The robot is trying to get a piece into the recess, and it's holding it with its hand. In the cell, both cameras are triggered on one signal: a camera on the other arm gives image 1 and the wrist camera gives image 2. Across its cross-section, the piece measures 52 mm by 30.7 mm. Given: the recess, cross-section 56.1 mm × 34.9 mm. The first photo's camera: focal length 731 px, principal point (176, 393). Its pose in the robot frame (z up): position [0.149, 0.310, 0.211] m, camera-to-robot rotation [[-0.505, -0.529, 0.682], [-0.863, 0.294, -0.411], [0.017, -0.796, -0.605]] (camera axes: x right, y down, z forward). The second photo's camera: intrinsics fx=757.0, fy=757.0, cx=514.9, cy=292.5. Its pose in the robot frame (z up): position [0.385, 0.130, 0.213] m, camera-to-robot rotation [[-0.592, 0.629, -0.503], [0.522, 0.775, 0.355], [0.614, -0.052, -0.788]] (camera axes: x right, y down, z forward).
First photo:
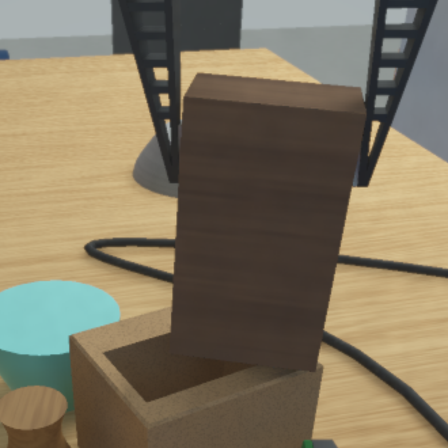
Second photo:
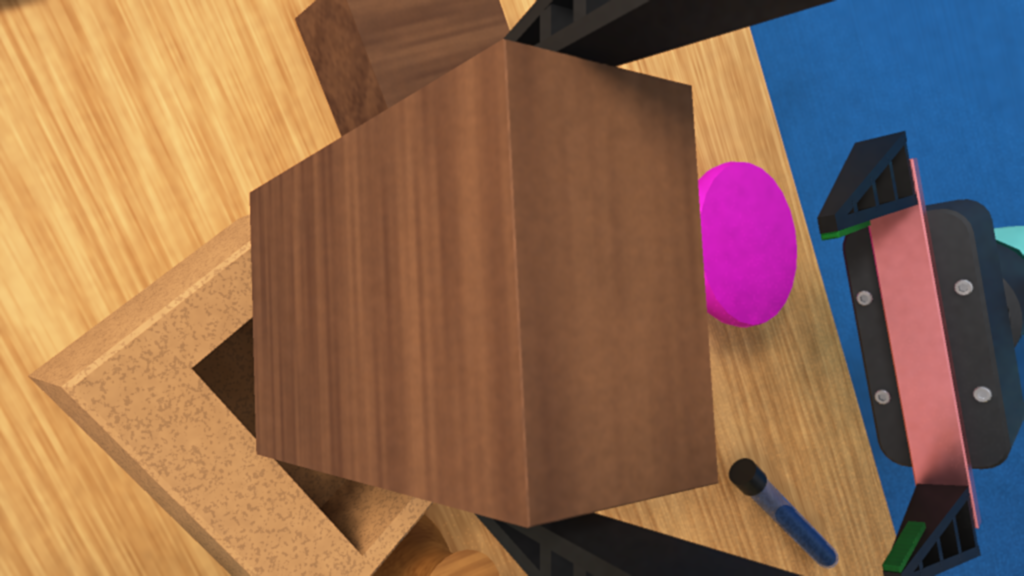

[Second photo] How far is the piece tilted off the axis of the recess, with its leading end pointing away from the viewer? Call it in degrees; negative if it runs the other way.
1

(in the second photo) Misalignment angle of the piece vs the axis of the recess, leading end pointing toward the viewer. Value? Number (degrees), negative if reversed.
-1

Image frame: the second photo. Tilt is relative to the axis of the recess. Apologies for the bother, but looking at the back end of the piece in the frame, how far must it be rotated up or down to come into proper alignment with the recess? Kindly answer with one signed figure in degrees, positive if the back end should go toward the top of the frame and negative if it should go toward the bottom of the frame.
-2°

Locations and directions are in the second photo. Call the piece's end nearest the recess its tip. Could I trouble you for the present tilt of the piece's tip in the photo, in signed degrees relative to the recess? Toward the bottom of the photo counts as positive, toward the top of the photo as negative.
+2°

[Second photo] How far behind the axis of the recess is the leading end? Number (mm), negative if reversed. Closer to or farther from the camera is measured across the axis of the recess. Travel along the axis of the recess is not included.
-7.5

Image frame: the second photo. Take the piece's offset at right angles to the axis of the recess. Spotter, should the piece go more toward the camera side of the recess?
No

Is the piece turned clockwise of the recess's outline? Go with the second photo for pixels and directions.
Yes.

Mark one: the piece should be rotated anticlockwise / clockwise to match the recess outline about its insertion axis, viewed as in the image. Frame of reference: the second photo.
anticlockwise

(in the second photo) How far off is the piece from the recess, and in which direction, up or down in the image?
18.8 mm up

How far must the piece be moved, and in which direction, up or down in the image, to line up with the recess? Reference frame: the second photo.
18.8 mm down

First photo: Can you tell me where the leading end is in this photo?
(244, 340)

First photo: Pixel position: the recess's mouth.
(190, 355)

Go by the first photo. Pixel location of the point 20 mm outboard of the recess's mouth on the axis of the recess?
(192, 308)

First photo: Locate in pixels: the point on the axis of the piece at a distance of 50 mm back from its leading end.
(261, 212)

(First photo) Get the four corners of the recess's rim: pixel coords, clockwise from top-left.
(101, 352), (227, 315), (279, 357), (146, 402)

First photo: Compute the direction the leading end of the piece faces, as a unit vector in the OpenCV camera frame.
[-0.05, 0.81, 0.59]

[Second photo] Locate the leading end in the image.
(326, 320)

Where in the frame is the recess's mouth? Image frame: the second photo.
(341, 409)

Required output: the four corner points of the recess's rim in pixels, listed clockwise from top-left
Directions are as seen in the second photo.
(191, 368), (320, 259), (461, 441), (362, 556)

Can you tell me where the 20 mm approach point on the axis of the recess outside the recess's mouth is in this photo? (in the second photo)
(385, 415)

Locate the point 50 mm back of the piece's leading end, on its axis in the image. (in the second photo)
(450, 303)

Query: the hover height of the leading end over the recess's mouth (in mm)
5.2 mm

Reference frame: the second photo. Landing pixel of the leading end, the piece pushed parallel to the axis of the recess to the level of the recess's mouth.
(316, 320)

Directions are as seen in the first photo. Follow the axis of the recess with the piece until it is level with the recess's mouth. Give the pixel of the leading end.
(243, 352)

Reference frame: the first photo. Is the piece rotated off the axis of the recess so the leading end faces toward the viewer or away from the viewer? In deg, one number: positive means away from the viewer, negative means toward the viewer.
-1

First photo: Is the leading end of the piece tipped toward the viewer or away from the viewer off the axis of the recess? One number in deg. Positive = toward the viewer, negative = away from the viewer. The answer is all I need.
1

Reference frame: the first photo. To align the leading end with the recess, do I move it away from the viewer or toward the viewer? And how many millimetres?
Toward, 4.0 mm

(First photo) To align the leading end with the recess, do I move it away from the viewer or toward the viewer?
Toward

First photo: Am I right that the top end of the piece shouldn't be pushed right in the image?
Yes

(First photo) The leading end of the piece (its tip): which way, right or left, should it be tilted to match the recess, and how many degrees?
Right, 2°
